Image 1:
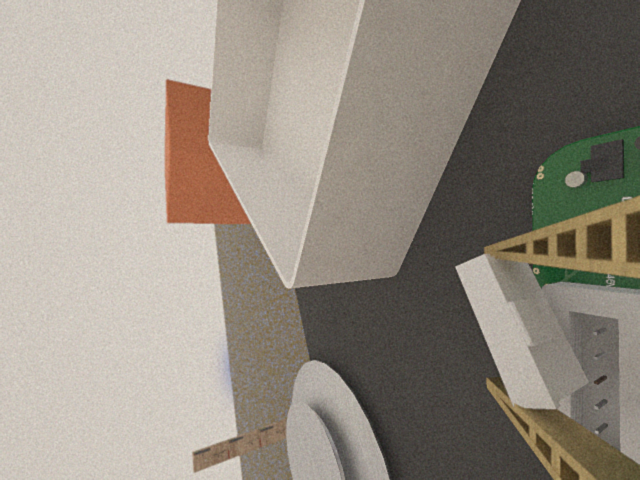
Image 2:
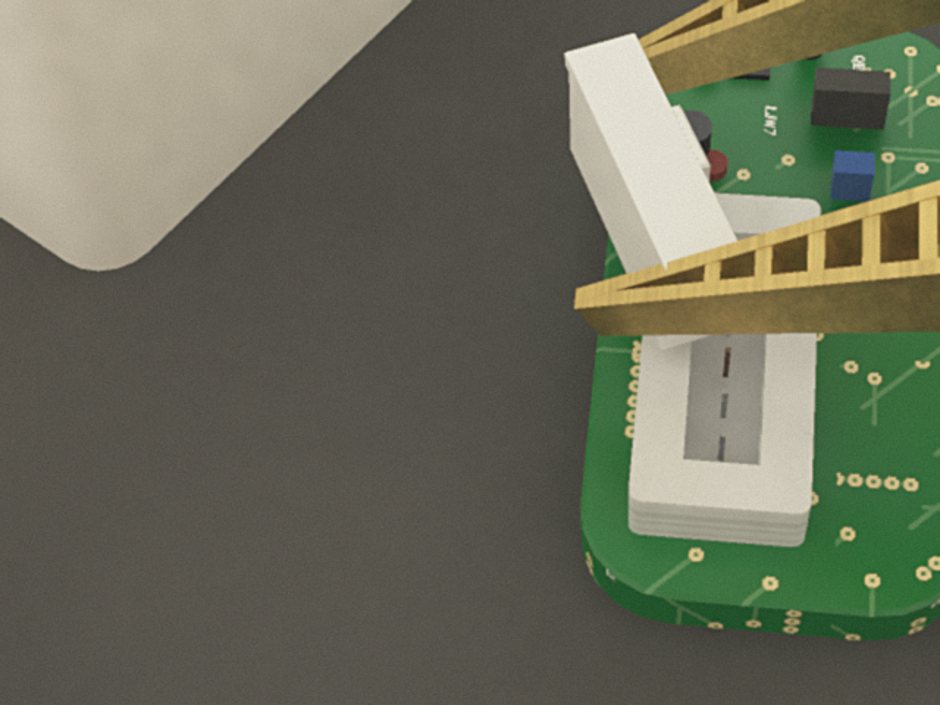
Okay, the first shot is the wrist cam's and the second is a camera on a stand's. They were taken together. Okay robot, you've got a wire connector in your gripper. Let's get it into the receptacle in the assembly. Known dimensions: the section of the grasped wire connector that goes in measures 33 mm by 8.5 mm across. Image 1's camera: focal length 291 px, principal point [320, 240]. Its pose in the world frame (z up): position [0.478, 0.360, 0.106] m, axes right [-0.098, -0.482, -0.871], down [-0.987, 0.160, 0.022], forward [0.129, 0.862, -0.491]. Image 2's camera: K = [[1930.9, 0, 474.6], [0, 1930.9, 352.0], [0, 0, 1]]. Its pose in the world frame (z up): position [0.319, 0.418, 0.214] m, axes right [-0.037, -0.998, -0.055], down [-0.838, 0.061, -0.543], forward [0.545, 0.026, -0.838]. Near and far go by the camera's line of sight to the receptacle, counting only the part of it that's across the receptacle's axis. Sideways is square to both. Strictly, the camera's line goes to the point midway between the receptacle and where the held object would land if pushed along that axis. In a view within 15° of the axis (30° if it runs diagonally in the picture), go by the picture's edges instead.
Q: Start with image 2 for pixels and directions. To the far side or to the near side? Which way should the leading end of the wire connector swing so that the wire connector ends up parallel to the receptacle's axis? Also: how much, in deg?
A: 0°

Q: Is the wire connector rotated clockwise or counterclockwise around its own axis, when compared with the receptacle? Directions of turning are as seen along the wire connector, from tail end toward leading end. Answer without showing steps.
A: counterclockwise

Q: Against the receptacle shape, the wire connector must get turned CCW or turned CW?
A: CW

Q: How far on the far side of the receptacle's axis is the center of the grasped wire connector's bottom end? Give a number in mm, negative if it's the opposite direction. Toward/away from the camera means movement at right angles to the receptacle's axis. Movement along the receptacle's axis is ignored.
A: 14.1

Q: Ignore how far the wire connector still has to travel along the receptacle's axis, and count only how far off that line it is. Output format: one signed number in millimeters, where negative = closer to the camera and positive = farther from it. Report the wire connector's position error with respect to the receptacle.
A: 14.1

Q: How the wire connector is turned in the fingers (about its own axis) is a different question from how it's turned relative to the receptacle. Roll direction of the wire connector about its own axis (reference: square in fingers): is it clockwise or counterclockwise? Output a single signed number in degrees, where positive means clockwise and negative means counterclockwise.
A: -25
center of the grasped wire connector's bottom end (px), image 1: [537, 316]
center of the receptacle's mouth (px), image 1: [593, 384]
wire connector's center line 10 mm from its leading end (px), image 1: [517, 322]
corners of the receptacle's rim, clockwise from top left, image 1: [569, 310], [618, 319], [620, 467], [571, 442]
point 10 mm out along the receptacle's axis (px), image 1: [575, 396]
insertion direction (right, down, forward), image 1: [0.87, -0.02, 0.49]
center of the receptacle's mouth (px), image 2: [728, 343]
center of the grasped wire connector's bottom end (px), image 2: [646, 238]
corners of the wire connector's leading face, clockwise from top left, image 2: [570, 150], [632, 133], [727, 331], [661, 351]
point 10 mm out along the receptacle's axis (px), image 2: [733, 296]
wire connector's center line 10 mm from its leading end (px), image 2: [648, 189]
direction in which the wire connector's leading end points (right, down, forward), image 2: [0.05, 0.54, 0.84]
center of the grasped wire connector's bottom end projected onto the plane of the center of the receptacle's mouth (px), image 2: [646, 243]
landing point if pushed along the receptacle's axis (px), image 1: [539, 315]
